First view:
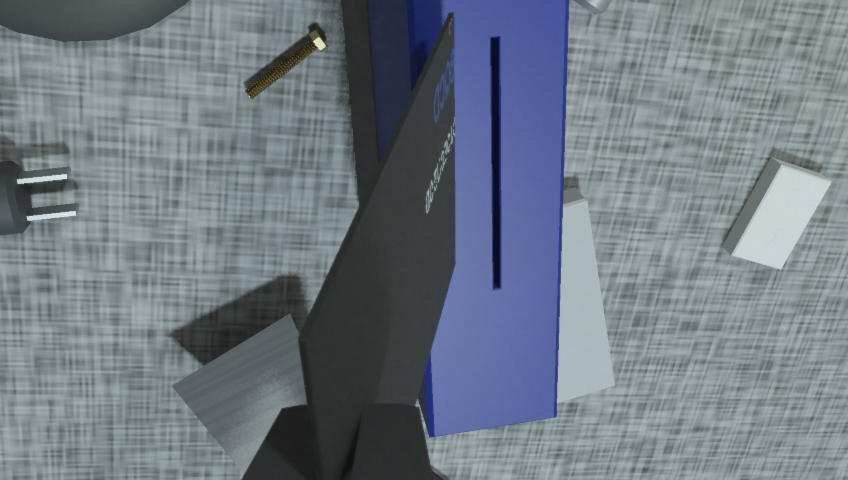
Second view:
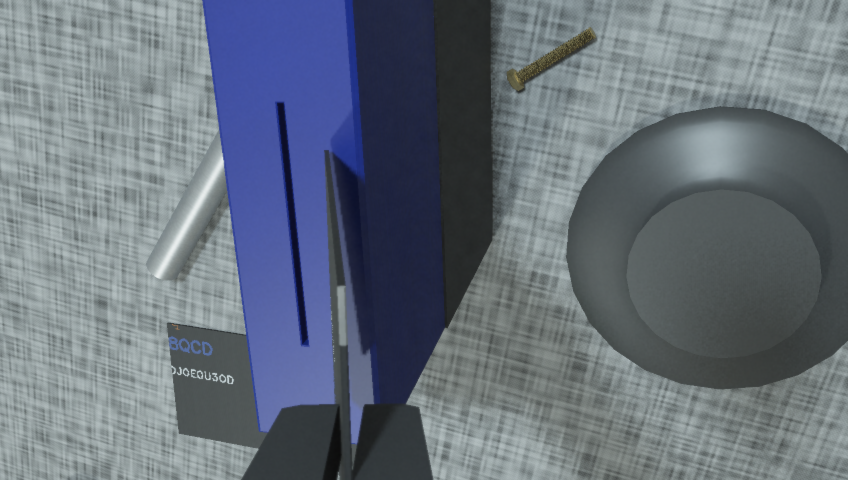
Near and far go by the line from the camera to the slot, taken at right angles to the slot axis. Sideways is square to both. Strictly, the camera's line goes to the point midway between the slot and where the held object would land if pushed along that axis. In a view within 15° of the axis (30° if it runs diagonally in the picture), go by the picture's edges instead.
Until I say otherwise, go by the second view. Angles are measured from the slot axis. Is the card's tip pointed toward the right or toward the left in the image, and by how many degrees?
Toward the left, 11.1°
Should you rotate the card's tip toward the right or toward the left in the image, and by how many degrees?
Toward the right, 11.1°
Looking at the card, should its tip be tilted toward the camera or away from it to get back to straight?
toward
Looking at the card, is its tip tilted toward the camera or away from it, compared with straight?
away
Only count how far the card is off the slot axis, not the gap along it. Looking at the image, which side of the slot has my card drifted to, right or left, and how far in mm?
Right, 12.8 mm
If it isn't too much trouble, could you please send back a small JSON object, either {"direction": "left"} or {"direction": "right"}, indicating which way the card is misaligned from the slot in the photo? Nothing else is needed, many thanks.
{"direction": "right"}
